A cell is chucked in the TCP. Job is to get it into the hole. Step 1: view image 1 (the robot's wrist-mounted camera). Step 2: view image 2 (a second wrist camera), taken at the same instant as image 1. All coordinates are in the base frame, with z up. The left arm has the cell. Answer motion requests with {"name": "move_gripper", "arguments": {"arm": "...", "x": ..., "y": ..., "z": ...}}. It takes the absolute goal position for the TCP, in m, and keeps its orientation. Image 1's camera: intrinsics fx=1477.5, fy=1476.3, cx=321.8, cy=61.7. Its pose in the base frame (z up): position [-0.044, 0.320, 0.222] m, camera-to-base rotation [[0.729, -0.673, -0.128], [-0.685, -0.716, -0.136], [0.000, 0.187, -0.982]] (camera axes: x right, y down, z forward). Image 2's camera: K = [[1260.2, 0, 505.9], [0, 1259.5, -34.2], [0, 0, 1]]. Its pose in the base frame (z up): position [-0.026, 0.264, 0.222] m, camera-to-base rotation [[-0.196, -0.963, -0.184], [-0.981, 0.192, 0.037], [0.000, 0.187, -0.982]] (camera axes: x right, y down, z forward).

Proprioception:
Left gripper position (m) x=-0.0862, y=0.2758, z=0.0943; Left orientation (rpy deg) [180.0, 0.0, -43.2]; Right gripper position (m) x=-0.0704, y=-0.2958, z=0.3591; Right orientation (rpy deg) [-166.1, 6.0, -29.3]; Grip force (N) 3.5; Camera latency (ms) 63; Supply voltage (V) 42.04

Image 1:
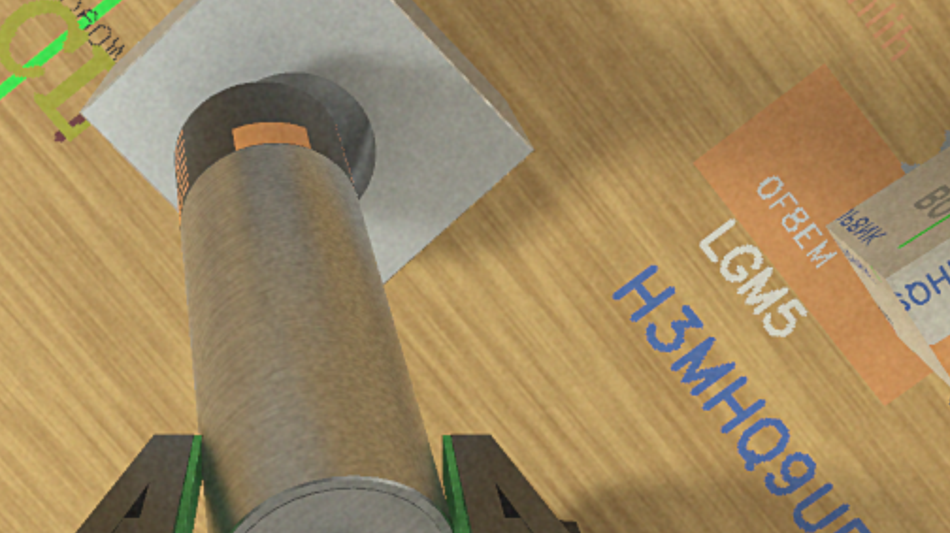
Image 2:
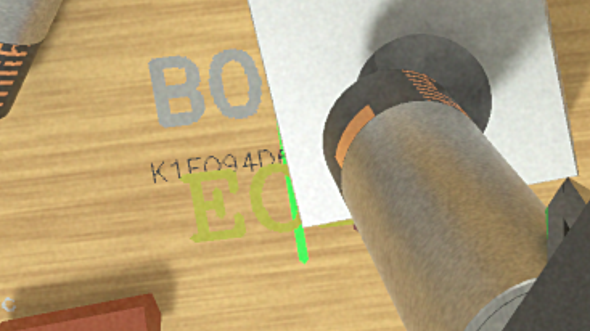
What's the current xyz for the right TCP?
x=-0.0704, y=-0.2958, z=0.3591

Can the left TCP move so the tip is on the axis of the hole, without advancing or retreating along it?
{"name": "move_gripper", "arguments": {"arm": "left", "x": -0.0845, "y": 0.2713, "z": 0.0943}}

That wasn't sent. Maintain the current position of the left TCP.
{"name": "move_gripper", "arguments": {"arm": "left", "x": -0.0862, "y": 0.2758, "z": 0.0943}}
